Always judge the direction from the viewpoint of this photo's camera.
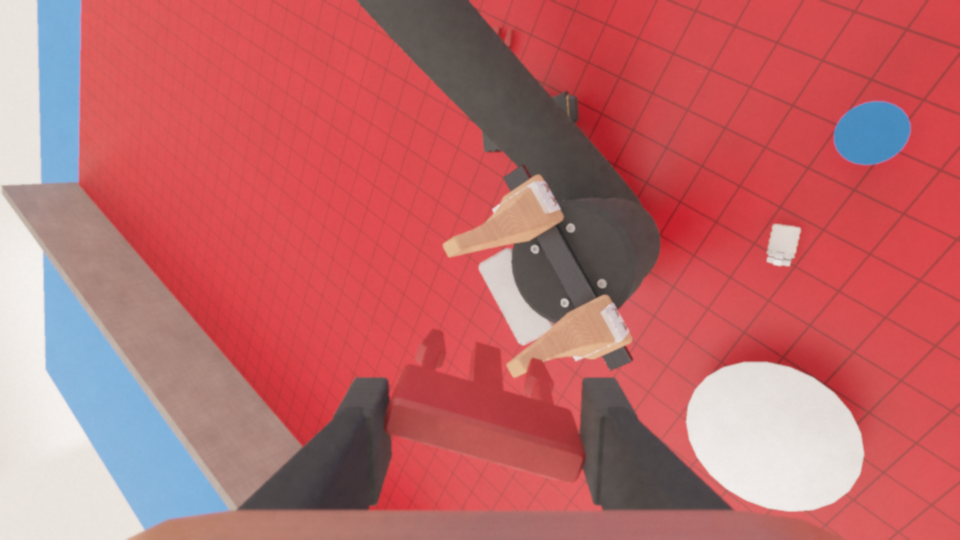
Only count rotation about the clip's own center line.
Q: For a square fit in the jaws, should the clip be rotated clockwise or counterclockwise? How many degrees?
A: 17° counterclockwise
